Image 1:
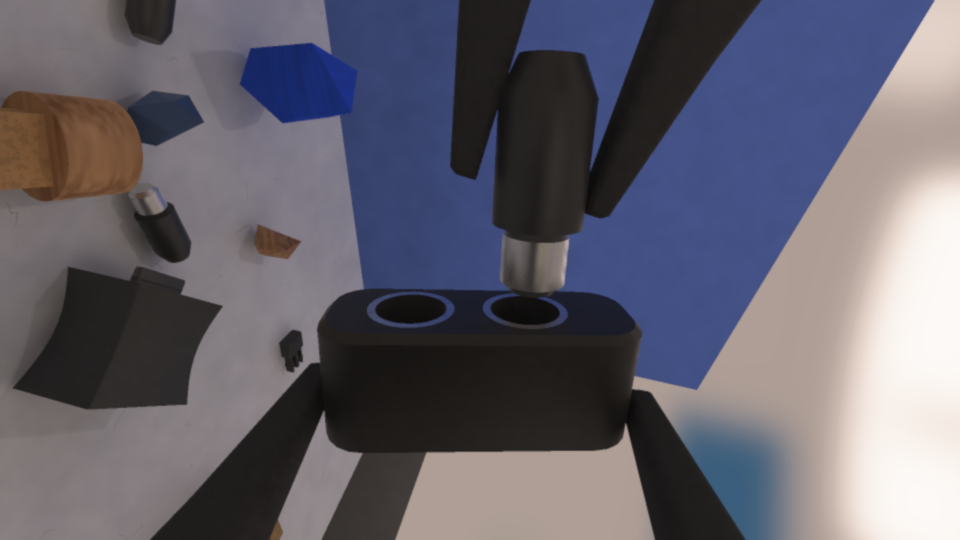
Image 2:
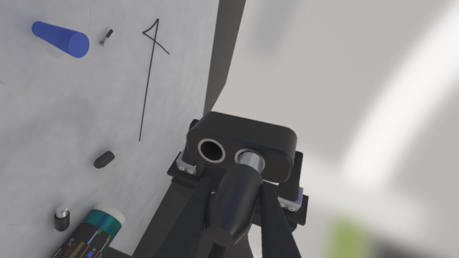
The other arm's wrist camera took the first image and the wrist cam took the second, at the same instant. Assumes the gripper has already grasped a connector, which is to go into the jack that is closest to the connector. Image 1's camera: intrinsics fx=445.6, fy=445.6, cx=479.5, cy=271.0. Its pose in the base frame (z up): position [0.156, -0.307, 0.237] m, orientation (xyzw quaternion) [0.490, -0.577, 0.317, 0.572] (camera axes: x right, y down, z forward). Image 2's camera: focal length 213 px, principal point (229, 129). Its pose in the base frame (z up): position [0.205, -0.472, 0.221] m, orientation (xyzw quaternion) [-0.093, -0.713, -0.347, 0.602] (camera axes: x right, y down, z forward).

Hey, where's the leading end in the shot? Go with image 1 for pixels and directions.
(531, 289)
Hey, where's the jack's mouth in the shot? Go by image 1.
(524, 309)
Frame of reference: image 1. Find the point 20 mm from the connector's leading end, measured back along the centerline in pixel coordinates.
(539, 194)
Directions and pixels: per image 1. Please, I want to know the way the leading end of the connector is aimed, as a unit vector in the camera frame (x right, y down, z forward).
[-0.04, 0.94, 0.33]
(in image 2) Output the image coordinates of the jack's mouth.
(249, 161)
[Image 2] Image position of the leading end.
(251, 160)
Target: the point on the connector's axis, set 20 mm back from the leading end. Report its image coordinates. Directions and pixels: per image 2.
(240, 187)
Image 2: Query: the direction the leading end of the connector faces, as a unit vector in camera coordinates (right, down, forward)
[0.34, -0.51, 0.79]
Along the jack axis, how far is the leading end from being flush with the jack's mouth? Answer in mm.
3.0 mm
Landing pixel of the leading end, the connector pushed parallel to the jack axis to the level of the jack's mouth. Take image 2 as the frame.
(253, 156)
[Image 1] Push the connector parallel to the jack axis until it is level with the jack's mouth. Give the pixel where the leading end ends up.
(529, 302)
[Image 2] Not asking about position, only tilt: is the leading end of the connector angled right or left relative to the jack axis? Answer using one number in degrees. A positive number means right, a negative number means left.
0
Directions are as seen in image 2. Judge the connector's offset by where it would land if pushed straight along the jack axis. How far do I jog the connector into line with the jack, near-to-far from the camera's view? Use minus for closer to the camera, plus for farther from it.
+4.2 mm
